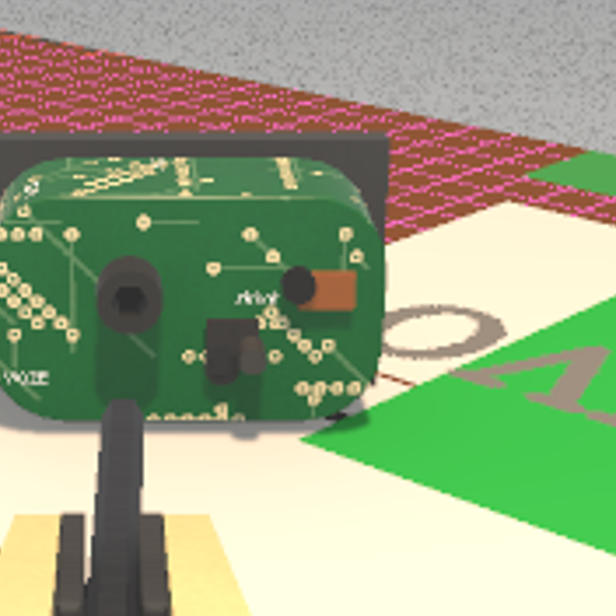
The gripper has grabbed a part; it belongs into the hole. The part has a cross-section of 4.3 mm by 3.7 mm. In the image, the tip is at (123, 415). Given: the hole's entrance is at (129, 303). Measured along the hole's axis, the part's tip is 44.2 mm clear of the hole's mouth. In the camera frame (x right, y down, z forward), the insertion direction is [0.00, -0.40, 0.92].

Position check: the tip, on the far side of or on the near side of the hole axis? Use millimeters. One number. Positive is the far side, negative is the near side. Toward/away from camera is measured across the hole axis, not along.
-4
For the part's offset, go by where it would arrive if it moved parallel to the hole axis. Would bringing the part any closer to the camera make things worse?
Yes
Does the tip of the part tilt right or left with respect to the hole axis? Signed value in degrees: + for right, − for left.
1
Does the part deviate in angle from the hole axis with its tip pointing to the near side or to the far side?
far side
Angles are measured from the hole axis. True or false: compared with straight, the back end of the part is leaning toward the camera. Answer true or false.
true
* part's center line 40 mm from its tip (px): (114, 584)
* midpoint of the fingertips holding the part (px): (111, 557)
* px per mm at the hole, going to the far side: 7.6
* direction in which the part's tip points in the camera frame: [0.02, -0.35, 0.94]
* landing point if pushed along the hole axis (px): (121, 274)
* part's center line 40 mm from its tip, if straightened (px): (125, 608)
